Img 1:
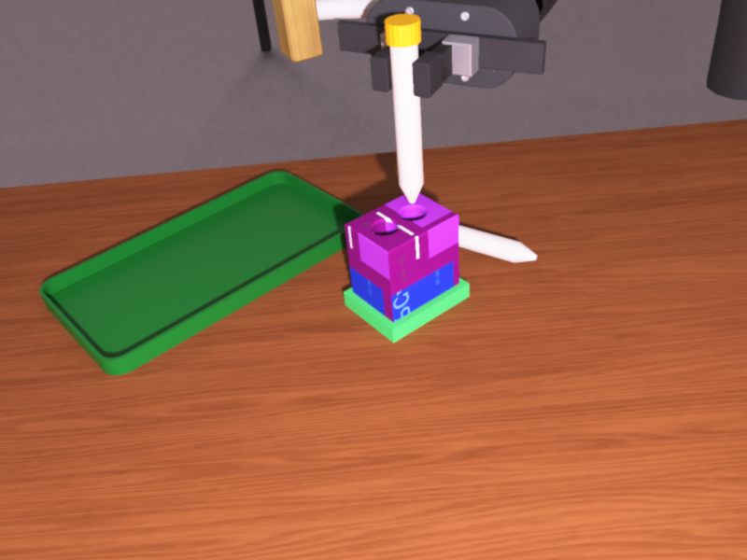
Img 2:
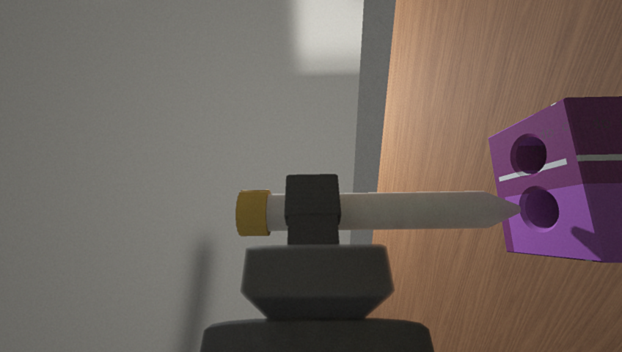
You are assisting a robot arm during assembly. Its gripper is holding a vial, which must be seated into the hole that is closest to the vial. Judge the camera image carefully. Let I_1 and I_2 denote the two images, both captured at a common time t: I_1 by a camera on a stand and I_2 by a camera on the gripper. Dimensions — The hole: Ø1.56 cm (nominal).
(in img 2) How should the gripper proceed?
It's lined up and straight, so guide it straight in.
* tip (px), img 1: (412, 201)
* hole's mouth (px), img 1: (412, 212)
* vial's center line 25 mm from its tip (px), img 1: (410, 165)
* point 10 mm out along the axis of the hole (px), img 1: (412, 198)
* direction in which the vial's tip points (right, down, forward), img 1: [0.08, 0.78, 0.62]
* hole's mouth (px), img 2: (537, 208)
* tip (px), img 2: (517, 209)
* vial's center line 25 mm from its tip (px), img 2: (454, 209)
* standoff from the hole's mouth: 8 mm
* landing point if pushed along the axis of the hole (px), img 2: (537, 208)
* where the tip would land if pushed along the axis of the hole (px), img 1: (412, 212)
